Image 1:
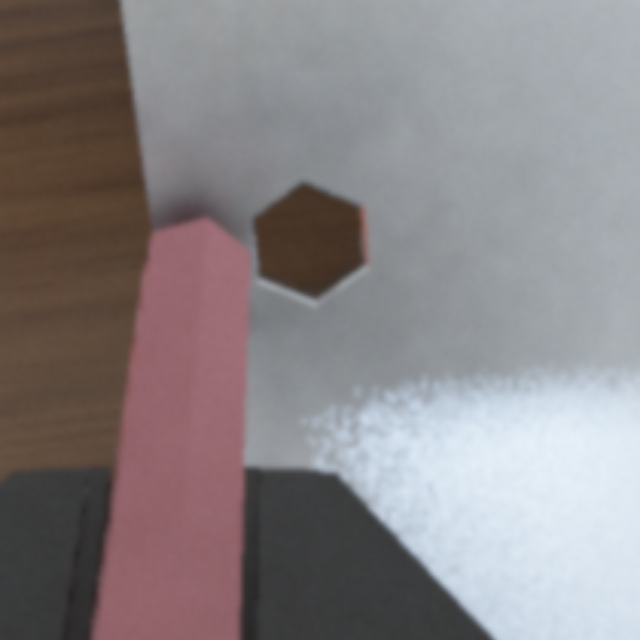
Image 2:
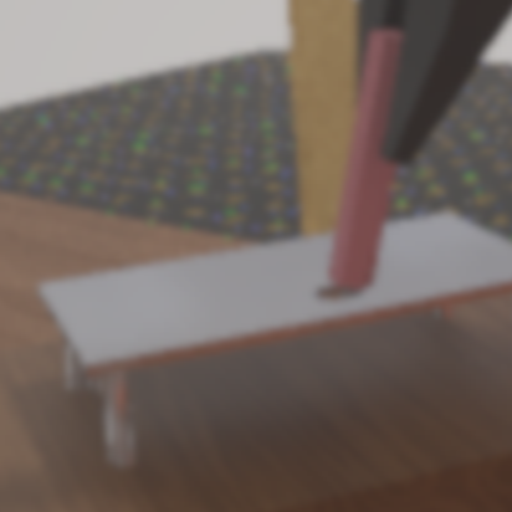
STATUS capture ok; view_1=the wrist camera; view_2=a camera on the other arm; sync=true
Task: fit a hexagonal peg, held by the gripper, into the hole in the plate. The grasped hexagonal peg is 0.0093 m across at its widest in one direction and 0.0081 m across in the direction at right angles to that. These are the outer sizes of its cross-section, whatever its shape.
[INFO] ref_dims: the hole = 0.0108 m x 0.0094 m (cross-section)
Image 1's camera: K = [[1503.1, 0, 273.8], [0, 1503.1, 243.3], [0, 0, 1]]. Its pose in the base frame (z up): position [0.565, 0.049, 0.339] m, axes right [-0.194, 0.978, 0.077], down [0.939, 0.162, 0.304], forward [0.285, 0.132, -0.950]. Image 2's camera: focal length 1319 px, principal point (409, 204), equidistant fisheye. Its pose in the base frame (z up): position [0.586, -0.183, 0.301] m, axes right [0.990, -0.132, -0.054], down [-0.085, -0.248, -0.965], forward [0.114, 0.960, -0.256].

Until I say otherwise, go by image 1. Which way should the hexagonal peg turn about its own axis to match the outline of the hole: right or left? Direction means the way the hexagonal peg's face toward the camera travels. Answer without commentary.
left
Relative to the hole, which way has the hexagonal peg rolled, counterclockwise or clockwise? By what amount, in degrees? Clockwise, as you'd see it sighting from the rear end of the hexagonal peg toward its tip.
clockwise, 18.6°
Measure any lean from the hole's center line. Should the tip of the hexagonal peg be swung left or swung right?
It should be swung left.
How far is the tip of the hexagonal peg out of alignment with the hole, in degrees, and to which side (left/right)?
6.7 degrees, right
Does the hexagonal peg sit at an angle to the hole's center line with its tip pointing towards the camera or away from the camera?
towards
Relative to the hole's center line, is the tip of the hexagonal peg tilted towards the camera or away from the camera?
towards
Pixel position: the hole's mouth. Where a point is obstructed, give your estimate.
(309, 243)
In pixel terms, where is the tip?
(195, 265)
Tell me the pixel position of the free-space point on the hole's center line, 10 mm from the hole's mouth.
(322, 281)
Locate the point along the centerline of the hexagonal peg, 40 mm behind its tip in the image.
(164, 619)
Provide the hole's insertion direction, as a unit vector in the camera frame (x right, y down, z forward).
[-0.08, -0.30, 0.95]
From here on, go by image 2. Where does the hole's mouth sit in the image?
(338, 291)
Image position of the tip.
(350, 281)
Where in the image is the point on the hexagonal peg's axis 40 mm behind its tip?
(387, 80)
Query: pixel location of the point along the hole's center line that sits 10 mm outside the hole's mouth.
(334, 244)
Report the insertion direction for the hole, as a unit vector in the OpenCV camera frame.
[0.05, 0.97, 0.26]
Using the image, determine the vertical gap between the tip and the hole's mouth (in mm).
5.2 mm
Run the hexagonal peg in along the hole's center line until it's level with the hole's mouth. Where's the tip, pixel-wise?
(352, 306)
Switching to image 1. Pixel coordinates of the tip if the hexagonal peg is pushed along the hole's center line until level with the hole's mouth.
(194, 246)
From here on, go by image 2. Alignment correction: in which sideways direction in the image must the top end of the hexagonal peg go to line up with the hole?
Left
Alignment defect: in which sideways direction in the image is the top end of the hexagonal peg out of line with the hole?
Right
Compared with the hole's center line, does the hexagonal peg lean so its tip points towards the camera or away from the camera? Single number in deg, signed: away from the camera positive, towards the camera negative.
1.0
